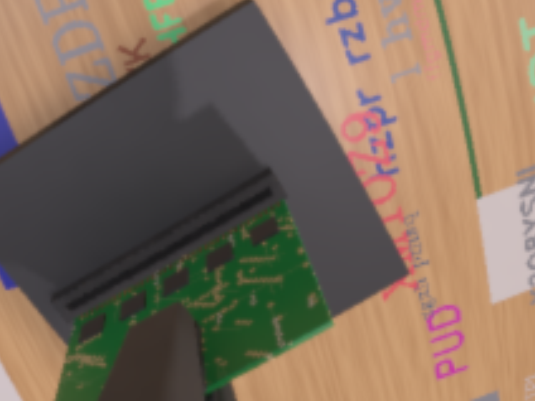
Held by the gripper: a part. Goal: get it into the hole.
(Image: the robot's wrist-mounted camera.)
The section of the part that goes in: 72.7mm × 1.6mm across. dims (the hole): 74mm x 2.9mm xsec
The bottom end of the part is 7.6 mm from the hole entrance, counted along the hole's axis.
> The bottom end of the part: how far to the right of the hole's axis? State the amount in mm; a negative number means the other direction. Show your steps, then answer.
Leading end at [177, 262], hole at [165, 253]
Gap along the axis ≈ 7.6 mm
Pushed straight in, it lands at [176, 251]
Its miss has a component of 11.1 px to the right
Scale that way ≈ 3.3 px/mm
Offset = 11.1 / 3.3 = 3.4 mm
So: 3.4
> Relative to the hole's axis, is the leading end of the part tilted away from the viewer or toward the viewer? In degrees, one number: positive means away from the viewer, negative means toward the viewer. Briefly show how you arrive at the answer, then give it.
Leading end at [177, 262]
20 mm back along its center line: [177, 294]
If it were straight, that would be at [179, 297]
The difference has a component of 2.7 px toward the viewer
At about 3.2 px/mm, that's 2.7 / 3.2 = 0.8 mm
Its rear end leans asin(0.8 / 20) = 2° that way, so its leading end points away from the viewer
So: 2
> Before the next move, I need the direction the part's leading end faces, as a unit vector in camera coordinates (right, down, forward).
[0.06, -0.33, 0.94]
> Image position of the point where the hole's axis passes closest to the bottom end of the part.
[165, 265]
